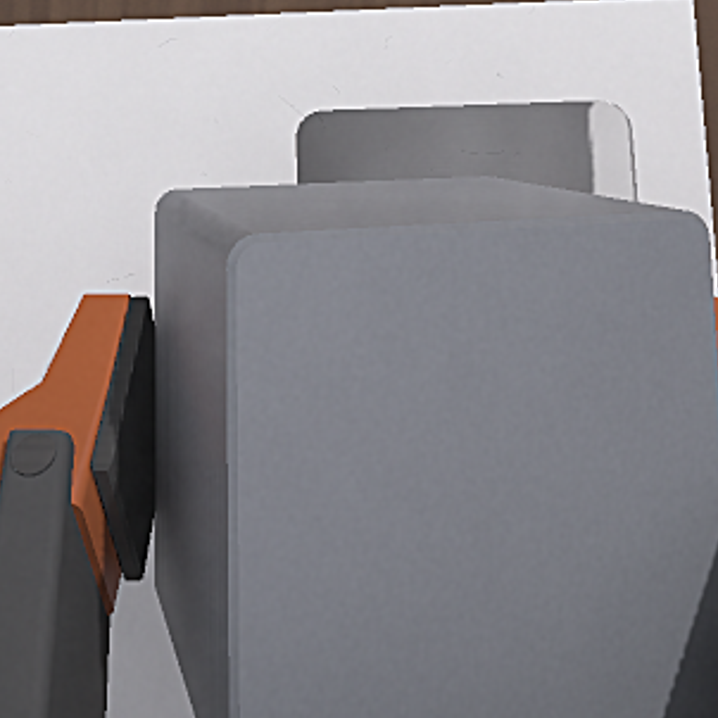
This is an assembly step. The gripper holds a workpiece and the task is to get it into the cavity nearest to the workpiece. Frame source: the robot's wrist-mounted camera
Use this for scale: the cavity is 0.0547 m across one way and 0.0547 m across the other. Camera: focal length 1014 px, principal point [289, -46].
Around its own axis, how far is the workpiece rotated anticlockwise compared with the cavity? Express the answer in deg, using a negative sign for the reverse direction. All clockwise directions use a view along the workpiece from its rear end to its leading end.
-1
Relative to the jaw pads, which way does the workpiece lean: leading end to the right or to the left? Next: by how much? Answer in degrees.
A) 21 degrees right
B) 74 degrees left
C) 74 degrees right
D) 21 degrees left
D
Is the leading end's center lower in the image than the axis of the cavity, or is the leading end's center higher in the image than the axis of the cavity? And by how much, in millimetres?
lower, 8 mm
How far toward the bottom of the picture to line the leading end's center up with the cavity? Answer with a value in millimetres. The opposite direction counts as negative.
-8
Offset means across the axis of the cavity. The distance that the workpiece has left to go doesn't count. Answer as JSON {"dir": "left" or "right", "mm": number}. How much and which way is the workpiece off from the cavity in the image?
{"dir": "left", "mm": 19}
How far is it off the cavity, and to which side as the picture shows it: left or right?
19 mm to the left
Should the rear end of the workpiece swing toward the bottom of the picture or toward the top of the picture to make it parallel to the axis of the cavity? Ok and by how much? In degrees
down, 1 degree
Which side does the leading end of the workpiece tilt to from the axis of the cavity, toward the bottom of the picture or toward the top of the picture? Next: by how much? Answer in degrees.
down, 1 degree
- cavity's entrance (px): [469, 277]
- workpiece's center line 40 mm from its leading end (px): [471, 481]
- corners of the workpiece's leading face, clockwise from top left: [159, 194], [497, 180], [512, 542], [159, 595]
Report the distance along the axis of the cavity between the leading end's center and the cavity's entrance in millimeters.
Can't tell exactly when looking along the axis: about 13 to 32 mm. A side view would settle it.
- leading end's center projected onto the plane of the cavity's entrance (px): [348, 323]
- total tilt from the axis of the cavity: 21 degrees
